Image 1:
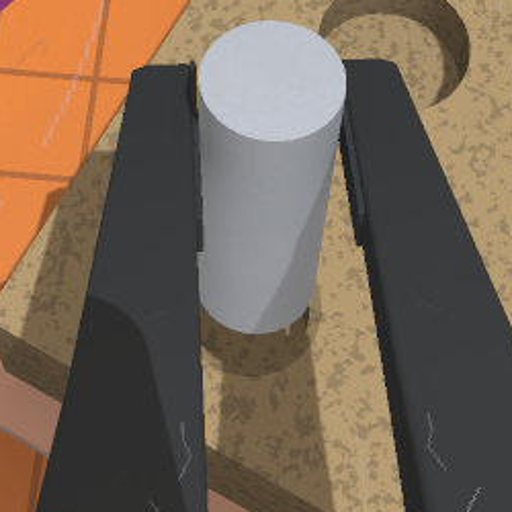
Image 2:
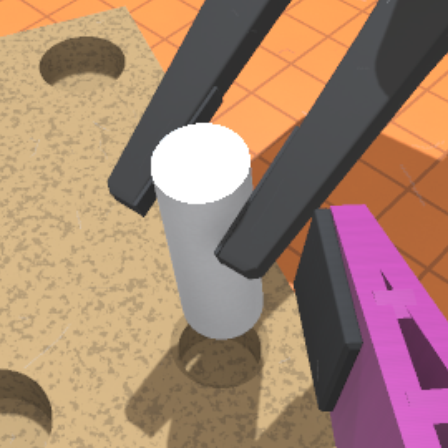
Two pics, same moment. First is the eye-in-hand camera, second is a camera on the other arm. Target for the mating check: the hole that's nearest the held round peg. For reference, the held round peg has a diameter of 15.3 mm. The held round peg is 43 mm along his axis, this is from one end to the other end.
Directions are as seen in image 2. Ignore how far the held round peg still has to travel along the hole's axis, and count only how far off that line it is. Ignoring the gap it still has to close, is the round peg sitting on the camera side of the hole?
No
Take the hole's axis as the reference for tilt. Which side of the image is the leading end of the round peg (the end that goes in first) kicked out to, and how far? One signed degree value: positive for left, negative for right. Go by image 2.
-5°
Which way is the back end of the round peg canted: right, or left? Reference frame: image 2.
It's canted left.
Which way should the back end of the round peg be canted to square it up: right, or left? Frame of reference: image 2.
It should be canted right.
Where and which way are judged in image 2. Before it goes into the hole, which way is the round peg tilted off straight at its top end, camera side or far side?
Camera side
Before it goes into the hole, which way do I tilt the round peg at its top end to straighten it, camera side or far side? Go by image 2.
Far side
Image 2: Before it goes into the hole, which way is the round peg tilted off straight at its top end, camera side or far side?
Camera side
